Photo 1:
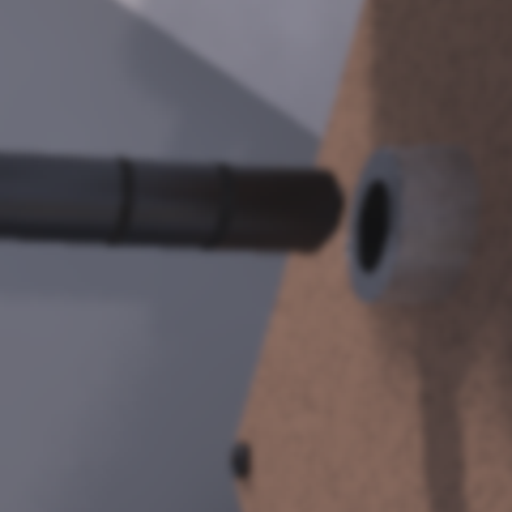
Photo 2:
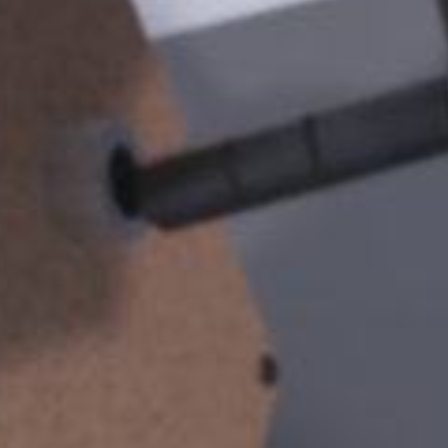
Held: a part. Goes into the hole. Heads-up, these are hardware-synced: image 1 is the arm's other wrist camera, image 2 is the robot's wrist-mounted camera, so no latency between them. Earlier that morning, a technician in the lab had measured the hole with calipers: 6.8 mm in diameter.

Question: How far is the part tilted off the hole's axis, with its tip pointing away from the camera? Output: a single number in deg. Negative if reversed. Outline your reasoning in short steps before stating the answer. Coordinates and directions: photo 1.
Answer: If it were straight, the part would be seen about 72° from end-on
It's seen about 62° from end-on
Its tail end leans 72 - 62 = 10° towards the camera, so its tip points away from the camera
Final answer: 10
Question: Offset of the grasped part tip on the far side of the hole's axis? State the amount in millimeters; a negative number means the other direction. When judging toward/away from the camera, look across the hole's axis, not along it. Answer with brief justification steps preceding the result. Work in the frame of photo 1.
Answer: Photo 1: tip at (329, 212), hole at (373, 226)
Photo 2: tip at (147, 202), hole at (126, 183)
Let g be the gap along the axis, d the offset away from photo 1's camera, and s the offset downward in photo 1
s ≈ -1.1 mm
In photo 1 it looks 3.2 mm out along the axis: 0.94 g + 0.34 d = 3.2
In photo 2 it looks 1.8 mm across the axis (down is positive): 0.94 d + 0.33 s = 1.8
Solving: g = 2.6 mm, d = 2.3 mm
Final answer: 2.3
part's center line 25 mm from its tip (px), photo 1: (7, 196)
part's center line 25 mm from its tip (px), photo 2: (410, 124)
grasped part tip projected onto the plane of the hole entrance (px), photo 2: (120, 203)
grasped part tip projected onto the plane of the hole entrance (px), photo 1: (363, 211)
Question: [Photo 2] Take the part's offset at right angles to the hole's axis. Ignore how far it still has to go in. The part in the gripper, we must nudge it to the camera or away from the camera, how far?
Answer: Away from the camera, 1.8 mm.
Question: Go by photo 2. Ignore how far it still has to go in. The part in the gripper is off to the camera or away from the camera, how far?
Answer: To the camera, 1.8 mm.
